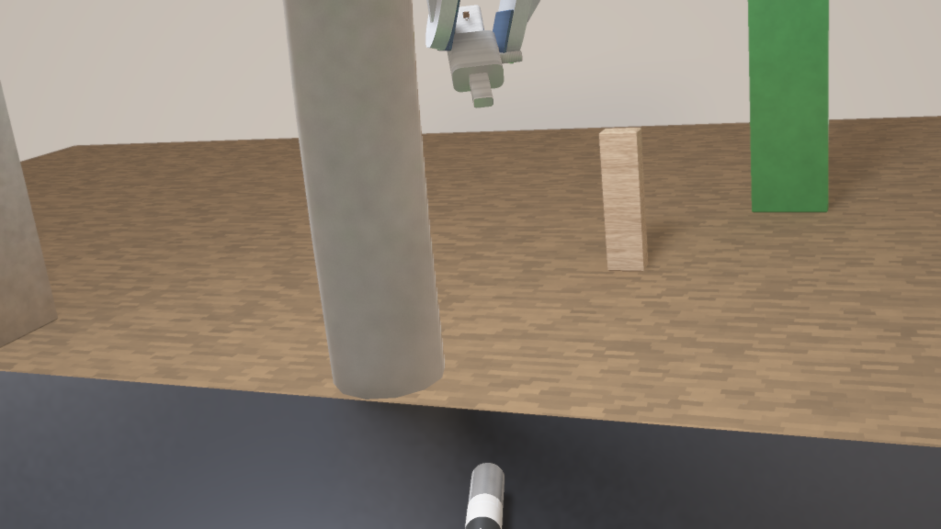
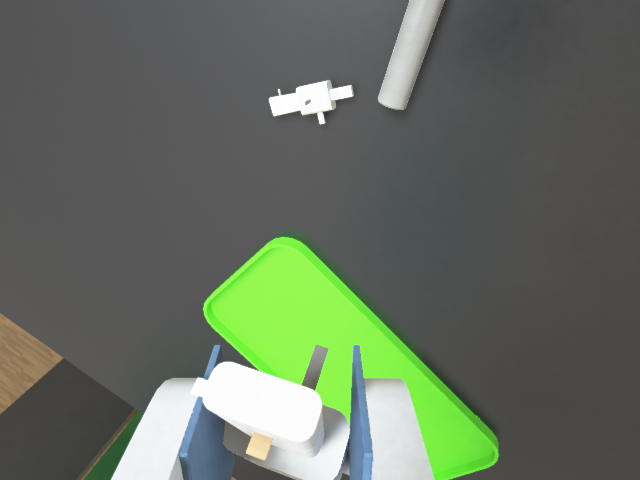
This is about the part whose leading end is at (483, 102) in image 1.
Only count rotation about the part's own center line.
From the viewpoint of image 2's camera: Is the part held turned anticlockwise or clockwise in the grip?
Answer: Clockwise

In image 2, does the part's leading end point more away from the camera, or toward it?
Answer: Away

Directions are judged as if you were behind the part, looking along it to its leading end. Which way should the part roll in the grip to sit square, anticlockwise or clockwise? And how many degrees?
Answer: Anticlockwise, 19°

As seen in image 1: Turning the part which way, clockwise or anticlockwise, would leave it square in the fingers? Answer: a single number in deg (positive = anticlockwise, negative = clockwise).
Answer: -19
